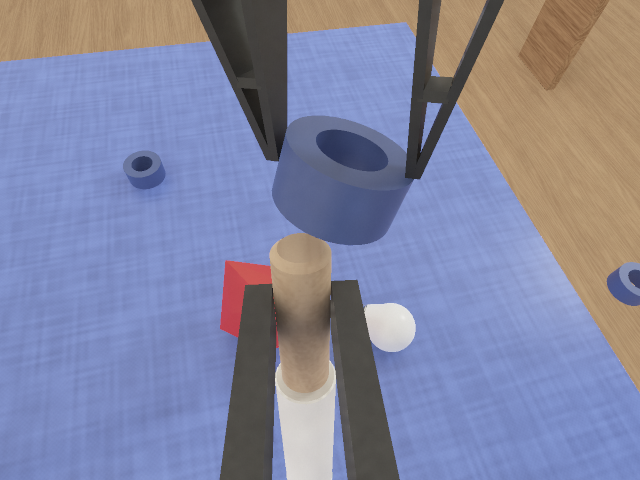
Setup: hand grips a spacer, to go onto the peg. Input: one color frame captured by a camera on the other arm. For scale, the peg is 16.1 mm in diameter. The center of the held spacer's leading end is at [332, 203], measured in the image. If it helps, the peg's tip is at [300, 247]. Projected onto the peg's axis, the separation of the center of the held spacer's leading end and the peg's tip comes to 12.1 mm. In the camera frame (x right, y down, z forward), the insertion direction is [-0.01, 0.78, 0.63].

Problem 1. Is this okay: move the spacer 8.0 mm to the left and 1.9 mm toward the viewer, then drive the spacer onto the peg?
No. Tilt the spacer's rear end 16.0 deg to the left and 2.1 deg away from the viewer, pivoting on its leading end. Then make that move, and guide it straight on.

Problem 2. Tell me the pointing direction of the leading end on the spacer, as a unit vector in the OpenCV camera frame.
[-0.29, 0.73, 0.63]

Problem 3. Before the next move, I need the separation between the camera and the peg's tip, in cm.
10.6 cm

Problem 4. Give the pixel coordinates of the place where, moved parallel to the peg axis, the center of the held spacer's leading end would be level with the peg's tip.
[331, 242]
